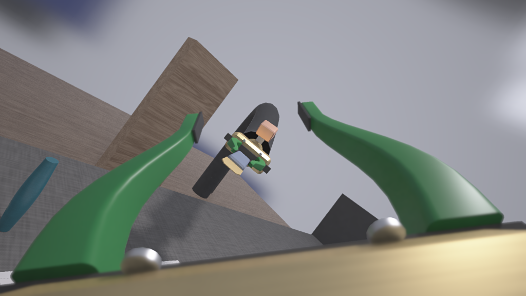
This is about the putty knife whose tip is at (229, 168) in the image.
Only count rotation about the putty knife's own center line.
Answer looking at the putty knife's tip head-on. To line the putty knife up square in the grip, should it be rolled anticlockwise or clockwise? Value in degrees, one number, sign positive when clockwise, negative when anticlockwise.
-2
